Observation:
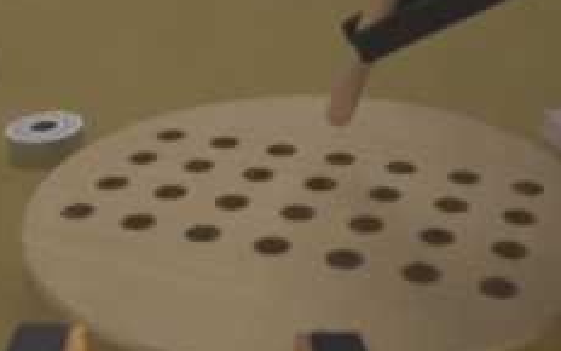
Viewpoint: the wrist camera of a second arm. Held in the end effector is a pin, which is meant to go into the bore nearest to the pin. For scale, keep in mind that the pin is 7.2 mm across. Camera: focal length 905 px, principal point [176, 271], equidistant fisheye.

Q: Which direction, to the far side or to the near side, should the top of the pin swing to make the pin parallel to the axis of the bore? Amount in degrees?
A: 16° to the far side

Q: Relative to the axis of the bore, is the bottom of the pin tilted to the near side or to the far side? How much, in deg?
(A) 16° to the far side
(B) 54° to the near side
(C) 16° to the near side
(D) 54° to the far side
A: A

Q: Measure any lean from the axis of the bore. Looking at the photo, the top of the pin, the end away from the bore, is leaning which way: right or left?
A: right

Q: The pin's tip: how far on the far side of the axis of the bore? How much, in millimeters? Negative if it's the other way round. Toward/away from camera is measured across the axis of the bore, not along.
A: 2.5

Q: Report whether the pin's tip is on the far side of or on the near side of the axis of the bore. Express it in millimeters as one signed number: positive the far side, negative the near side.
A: 2.5
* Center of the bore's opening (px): [340, 158]
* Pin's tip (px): [335, 124]
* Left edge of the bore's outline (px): [324, 158]
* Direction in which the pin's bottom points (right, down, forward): [-0.18, 0.64, 0.75]
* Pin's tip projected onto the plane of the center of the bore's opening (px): [335, 155]
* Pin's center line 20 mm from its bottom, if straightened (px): [335, 55]
